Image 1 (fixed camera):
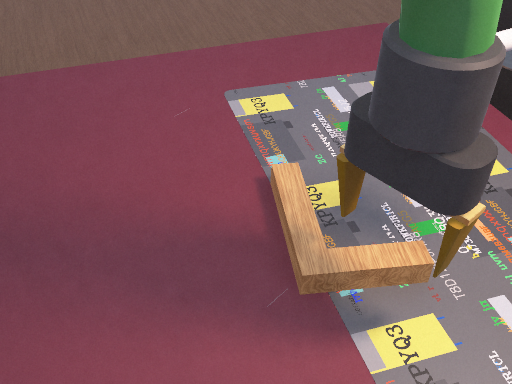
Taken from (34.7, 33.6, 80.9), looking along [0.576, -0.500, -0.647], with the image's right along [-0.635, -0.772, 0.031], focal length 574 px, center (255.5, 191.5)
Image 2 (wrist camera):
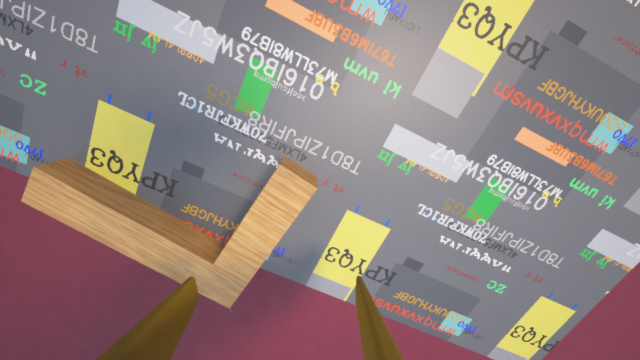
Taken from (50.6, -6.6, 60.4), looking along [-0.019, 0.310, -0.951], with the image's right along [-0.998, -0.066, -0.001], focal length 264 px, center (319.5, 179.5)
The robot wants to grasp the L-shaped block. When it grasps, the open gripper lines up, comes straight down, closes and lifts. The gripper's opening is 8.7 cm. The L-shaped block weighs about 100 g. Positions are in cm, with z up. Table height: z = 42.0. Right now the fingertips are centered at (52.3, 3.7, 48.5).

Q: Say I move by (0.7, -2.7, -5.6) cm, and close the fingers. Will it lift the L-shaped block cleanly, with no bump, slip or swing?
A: Yes.

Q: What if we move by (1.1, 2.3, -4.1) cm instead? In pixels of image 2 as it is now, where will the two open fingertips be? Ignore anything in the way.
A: (209, 273) and (329, 272)

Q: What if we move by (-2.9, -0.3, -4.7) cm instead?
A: (266, 241) and (388, 240)

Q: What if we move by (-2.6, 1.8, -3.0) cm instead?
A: (257, 281) and (385, 280)

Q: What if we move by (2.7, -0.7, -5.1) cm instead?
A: (189, 229) and (310, 228)

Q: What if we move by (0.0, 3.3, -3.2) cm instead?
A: (221, 295) and (344, 294)

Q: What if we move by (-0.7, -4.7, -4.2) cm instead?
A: (231, 184) and (366, 183)

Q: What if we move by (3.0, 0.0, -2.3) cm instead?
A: (165, 260) and (303, 259)
